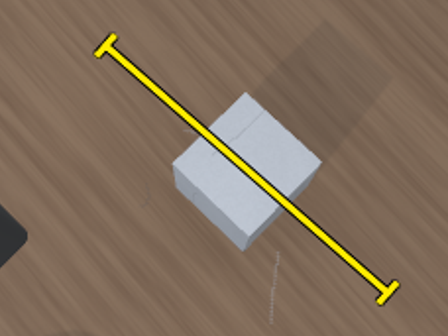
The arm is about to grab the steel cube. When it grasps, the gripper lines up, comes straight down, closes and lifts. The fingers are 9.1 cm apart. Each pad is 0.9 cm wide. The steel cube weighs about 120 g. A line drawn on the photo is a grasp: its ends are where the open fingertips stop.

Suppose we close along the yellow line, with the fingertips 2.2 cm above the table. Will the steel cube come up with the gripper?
Yes.
